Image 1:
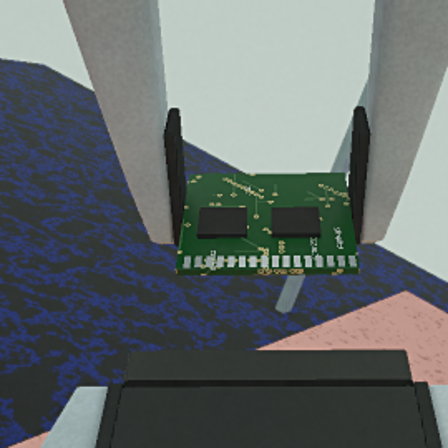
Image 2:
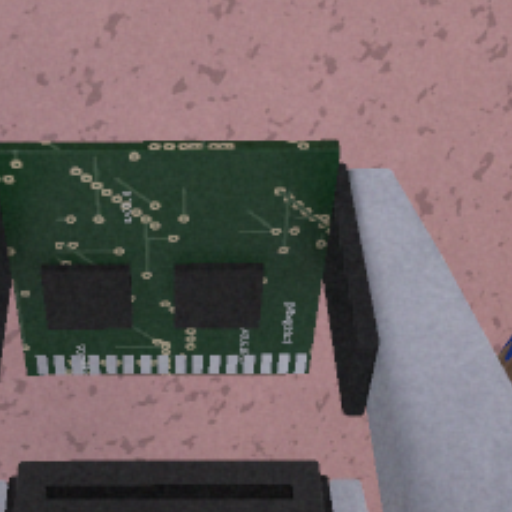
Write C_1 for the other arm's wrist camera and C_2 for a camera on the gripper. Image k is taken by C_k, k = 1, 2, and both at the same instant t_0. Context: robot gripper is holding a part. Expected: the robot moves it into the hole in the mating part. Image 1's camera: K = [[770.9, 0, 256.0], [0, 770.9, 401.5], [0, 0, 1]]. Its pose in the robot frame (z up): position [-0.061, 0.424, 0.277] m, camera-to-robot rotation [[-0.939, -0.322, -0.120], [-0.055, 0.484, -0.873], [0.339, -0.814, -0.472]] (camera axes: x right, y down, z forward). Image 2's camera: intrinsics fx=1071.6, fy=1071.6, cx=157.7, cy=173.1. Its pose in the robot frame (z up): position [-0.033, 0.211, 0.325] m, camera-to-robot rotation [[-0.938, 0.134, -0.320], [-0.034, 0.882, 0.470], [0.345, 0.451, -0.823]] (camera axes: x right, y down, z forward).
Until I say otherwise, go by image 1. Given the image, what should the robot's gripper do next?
It's lined up and straight, so slide it straight in.
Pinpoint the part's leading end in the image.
[267, 272]
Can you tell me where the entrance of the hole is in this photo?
[267, 373]
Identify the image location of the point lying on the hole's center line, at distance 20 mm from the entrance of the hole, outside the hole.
[267, 296]
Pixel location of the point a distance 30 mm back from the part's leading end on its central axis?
[267, 189]
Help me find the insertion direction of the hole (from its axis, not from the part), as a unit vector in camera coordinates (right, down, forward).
[-0.01, 0.70, -0.72]
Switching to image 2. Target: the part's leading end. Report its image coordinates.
[167, 370]
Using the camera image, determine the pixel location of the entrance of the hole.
[168, 492]
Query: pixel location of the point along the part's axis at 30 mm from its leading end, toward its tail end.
[166, 187]
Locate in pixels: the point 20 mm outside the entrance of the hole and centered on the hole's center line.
[167, 406]
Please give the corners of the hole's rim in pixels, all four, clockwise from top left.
[45, 485], [292, 484], [293, 498], [43, 499]
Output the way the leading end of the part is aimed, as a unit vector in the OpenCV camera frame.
[0.01, 0.73, 0.68]
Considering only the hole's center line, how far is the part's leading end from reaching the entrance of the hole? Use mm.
27.4 mm
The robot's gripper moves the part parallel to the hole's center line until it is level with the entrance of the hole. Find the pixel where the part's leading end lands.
[168, 492]
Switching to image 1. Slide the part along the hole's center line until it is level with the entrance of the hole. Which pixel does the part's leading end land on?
[267, 373]
